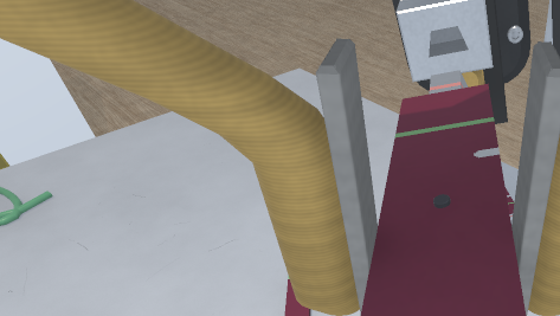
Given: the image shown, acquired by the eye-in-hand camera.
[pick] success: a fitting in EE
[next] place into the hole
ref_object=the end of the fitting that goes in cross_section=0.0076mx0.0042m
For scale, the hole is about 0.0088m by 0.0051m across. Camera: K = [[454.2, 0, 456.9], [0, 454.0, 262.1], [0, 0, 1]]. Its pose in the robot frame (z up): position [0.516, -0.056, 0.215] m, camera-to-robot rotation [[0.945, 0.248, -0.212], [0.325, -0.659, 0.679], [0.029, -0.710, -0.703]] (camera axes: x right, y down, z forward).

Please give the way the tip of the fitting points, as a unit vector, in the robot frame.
[-0.33, 0.94, -0.04]

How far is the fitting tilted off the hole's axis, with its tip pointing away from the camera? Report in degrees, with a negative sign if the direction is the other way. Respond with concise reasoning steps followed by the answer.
If it were straight, the fitting would be seen about 21° from end-on
It's seen about 21° from end-on
Its back end leans 21 - 21 = 0°
Answer: 0
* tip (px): [447, 84]
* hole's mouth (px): [446, 41]
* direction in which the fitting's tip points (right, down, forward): [-0.01, -0.67, 0.74]

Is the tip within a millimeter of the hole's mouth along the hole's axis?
no
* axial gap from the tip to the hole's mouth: 23.5 mm
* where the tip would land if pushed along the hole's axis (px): [448, 42]
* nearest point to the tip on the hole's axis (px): [445, 82]
